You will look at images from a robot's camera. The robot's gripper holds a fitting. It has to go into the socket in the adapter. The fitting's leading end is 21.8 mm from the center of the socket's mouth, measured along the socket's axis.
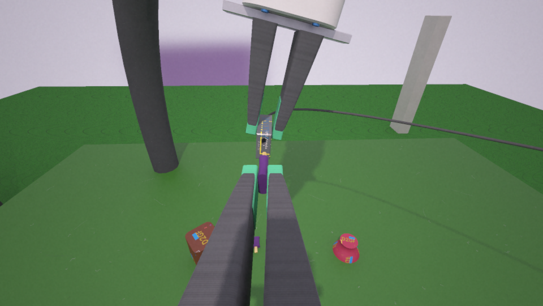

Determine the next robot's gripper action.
Turn the fitting 5° clockwise, as seen from its tail end. Move the fitting 1.1 mm left and 2.1 mm away from the camera. Then slide it straight in.
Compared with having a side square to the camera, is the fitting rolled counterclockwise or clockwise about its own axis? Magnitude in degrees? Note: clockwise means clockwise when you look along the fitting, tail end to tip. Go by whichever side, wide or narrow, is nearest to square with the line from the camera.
Can't tell exactly from this view: somewhere between 7° clockwise and 31° counterclockwise. A closer look or another angle would help.
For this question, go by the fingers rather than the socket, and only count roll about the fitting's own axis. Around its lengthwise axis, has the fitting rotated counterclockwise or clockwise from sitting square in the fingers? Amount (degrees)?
Unclear from this view: probably between 27° clockwise and 11° counterclockwise. I'd look again from closer, or from another side.
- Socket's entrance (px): x=263, y=141
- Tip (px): x=264, y=155
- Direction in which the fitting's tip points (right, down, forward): [0.00, -0.55, 0.83]
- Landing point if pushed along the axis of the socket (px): x=265, y=139
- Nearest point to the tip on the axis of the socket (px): x=262, y=157
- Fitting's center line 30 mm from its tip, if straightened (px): x=262, y=182
